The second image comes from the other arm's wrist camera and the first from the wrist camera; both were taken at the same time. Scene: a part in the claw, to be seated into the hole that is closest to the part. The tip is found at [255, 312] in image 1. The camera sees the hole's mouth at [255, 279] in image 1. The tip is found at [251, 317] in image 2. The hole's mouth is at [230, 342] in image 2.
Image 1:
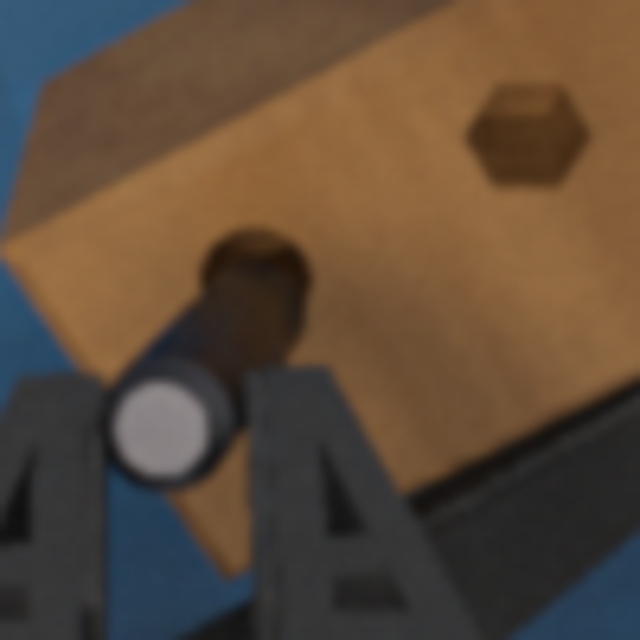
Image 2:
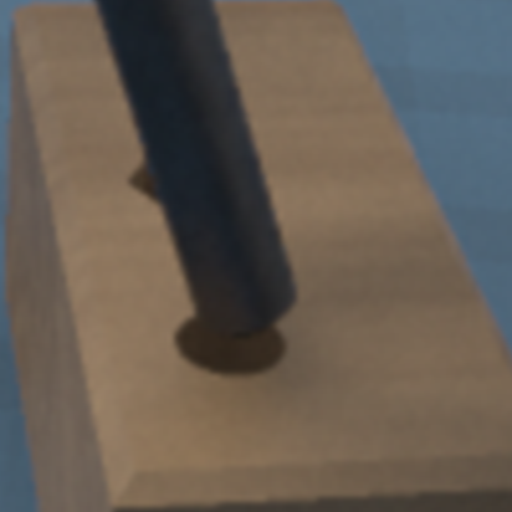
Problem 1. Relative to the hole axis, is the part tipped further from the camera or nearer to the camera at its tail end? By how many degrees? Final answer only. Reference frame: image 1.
18° nearer

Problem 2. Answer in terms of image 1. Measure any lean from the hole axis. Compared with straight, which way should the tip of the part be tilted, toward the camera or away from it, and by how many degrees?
Toward the camera, 18°

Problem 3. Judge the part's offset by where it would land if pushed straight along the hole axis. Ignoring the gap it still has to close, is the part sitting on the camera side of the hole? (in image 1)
No

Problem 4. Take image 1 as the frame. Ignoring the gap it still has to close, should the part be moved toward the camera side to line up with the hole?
Yes

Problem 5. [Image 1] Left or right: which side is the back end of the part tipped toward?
Left

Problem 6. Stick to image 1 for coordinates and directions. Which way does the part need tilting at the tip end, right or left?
Left
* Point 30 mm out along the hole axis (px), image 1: [242, 495]
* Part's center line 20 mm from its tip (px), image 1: [219, 357]
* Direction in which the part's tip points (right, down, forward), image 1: [0.13, -0.03, 0.99]
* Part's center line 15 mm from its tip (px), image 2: [197, 142]
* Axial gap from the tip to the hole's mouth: 2.7 mm
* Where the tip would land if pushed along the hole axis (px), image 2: [247, 346]
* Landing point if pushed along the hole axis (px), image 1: [256, 295]
